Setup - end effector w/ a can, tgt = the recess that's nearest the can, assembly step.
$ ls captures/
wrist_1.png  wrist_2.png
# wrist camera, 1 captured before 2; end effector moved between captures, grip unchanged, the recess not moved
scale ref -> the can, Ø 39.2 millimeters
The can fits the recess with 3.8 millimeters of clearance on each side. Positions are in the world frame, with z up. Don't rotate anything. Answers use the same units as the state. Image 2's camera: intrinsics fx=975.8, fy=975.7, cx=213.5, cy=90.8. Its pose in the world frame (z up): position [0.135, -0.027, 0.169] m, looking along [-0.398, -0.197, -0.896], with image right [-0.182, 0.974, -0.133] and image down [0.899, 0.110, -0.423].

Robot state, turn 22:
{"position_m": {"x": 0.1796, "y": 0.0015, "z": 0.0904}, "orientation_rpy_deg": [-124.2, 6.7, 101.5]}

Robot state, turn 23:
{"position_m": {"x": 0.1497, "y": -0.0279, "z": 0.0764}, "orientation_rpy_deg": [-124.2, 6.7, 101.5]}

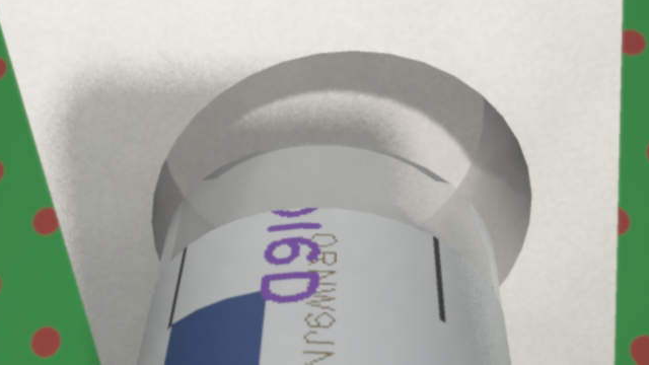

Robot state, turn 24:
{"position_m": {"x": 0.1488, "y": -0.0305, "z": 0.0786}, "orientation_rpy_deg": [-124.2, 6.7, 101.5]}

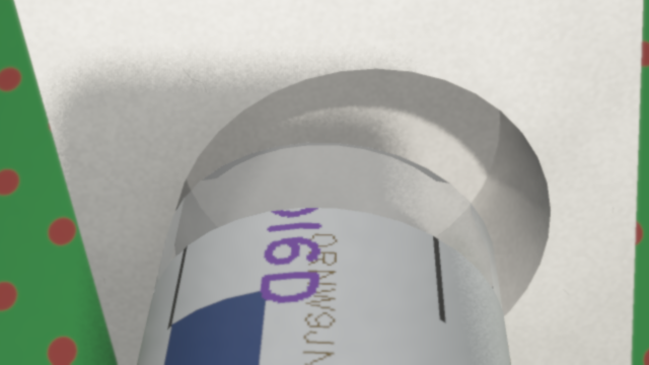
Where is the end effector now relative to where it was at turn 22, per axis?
{"x": -0.0308, "y": -0.0320, "z": -0.0118}
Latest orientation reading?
[-124.2, 6.7, 101.5]
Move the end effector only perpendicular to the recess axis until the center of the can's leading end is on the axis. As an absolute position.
{"x": 0.1478, "y": -0.0260, "z": 0.0782}
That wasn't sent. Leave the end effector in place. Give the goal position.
{"x": 0.1488, "y": -0.0305, "z": 0.0786}
